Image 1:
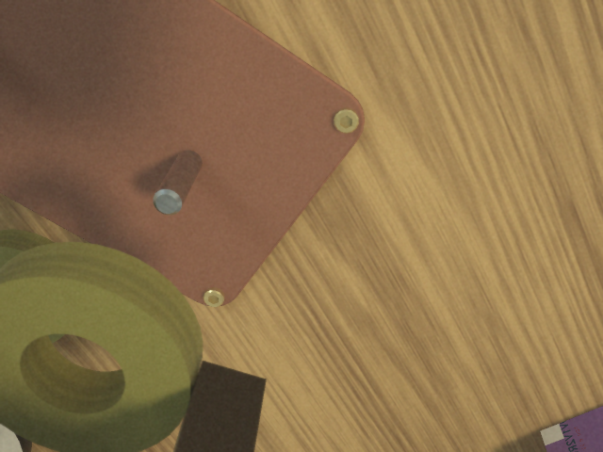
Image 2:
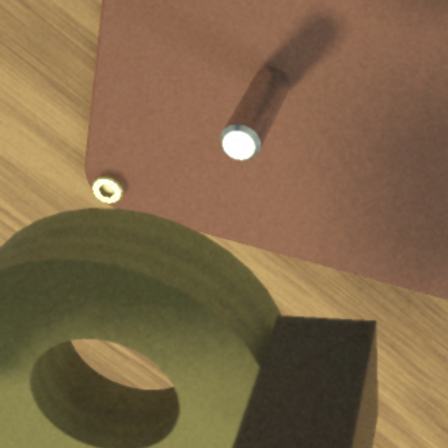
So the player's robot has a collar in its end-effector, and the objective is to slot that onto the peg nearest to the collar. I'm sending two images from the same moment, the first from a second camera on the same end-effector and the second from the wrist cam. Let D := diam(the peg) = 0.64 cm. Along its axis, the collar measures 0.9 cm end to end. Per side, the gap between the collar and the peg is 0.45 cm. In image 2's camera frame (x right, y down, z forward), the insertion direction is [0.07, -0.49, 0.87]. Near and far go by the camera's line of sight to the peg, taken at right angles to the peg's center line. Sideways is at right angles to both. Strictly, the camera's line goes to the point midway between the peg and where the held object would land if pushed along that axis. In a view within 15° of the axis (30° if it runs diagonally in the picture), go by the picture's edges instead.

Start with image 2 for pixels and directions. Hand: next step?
It's lined up and straight, so slide it straight on.
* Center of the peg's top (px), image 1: (166, 204)
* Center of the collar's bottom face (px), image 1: (94, 334)
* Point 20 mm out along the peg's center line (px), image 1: (139, 252)
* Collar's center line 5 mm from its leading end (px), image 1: (83, 356)
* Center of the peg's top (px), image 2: (238, 145)
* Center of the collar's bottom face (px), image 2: (136, 337)
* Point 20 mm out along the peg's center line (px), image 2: (200, 217)
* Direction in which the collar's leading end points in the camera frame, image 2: [0.07, -0.49, 0.87]
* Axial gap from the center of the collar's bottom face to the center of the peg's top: 44.3 mm
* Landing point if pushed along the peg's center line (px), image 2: (238, 145)
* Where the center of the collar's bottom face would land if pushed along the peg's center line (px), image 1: (166, 203)
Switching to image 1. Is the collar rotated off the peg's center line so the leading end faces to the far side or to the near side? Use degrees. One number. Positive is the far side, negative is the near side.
0
